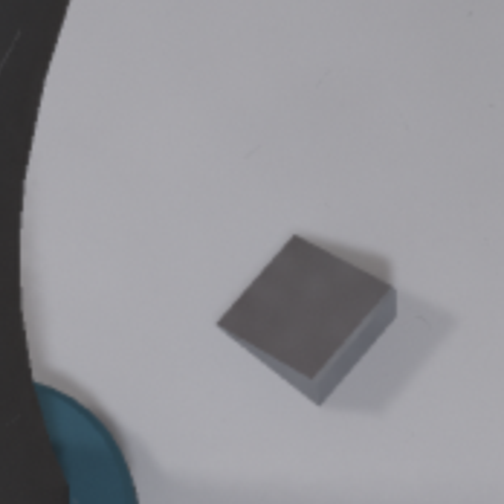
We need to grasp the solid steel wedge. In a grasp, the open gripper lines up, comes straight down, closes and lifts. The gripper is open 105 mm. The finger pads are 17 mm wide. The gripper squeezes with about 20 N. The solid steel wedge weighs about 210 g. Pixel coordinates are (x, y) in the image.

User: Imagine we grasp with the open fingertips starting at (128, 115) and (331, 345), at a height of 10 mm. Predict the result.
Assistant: A finger hits the solid steel wedge on the way in.
